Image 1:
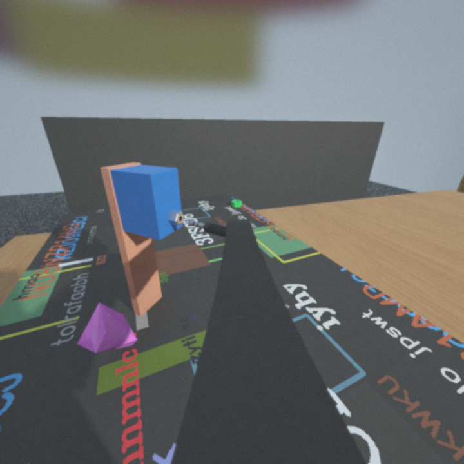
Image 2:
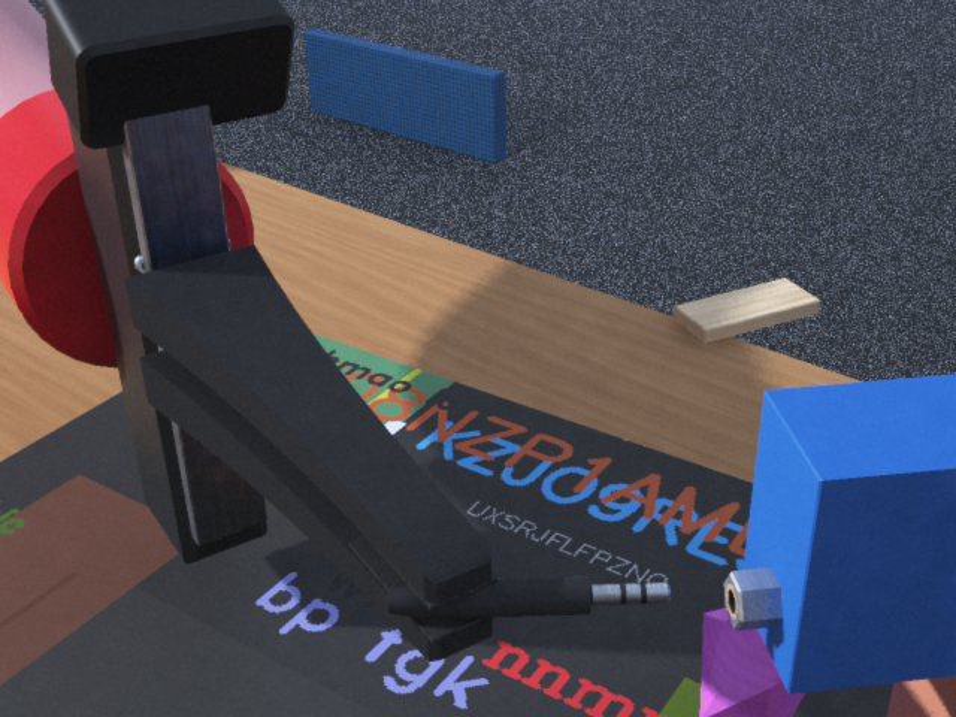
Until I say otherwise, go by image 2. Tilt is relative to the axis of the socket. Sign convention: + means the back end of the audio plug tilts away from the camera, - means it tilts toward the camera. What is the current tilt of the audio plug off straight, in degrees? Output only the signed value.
+4
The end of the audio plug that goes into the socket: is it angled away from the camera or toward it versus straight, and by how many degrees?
Toward the camera, 4°
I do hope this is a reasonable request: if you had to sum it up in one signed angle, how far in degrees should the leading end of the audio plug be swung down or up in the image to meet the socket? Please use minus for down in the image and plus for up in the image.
+4°
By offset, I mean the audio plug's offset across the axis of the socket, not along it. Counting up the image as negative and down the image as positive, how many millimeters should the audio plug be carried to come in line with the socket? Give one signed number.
+2.5 mm
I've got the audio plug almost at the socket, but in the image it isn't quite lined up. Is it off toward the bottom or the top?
top
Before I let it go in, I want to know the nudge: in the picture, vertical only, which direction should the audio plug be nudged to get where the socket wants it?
Down
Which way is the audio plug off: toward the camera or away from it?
Away from the camera, 2.3 mm.
